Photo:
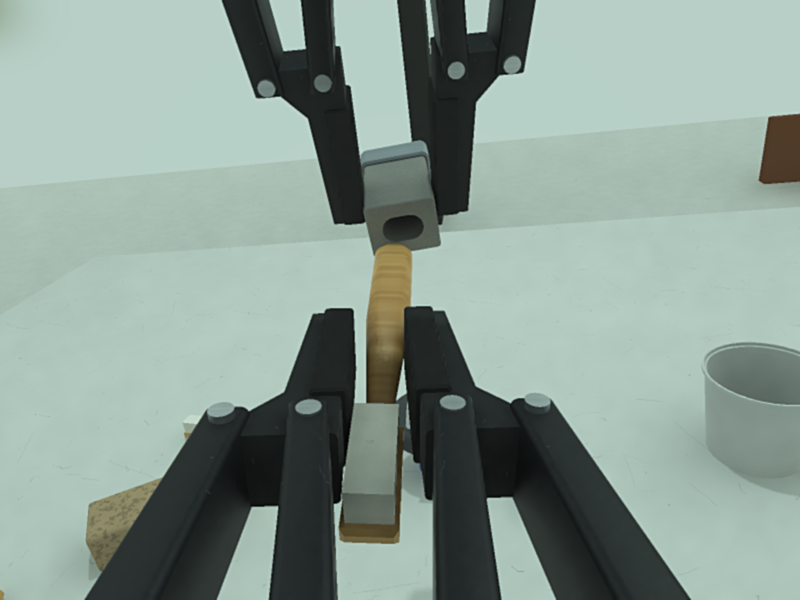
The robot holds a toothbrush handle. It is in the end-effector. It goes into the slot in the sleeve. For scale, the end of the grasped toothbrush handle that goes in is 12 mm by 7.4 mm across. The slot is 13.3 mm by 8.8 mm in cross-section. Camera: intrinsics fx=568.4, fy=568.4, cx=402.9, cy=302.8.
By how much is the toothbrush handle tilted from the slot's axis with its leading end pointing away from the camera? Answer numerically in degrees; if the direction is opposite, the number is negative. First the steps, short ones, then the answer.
If it were straight, the toothbrush handle would be seen about 29° from end-on
It's seen about 31° from end-on
Its back end leans 31 - 29 = 2° further from the camera, so its leading end points nearer to the camera
=> -2

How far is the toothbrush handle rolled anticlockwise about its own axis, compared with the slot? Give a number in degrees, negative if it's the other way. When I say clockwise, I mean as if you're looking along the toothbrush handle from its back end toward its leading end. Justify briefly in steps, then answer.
Across its leading end, its midline runs from (383, 249) to (405, 250)
Matched to the slot, that would run from (383, 251) to (405, 248)
So it's rolled about 10° clockwise
=> -10

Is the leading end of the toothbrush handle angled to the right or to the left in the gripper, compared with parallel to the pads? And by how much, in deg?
5 deg right

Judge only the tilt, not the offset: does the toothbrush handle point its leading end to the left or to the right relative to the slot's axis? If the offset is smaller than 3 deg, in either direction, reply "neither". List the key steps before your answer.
Leading end at (394, 249)
50 mm back along its center line: (385, 353)
If it were straight, that would be at (401, 347)
The difference has a component of 16.8 px to the left
At about 3.99 px/mm, that's 16.8 / 3.99 = 4.2 mm
Its back end leans asin(4.2 / 50) = 5° that way, so its leading end points to the right
=> Right

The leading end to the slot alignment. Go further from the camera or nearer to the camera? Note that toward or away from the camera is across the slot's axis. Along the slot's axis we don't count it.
Nearer

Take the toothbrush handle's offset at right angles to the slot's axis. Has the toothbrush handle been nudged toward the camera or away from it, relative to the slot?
Away from it
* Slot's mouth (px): (403, 228)
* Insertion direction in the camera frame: [-0.05, -0.56, 0.82]
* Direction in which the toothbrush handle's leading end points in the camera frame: [0.03, -0.60, 0.80]
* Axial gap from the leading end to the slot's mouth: 2.8 mm
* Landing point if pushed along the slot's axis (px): (394, 245)
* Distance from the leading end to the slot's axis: 6.8 mm
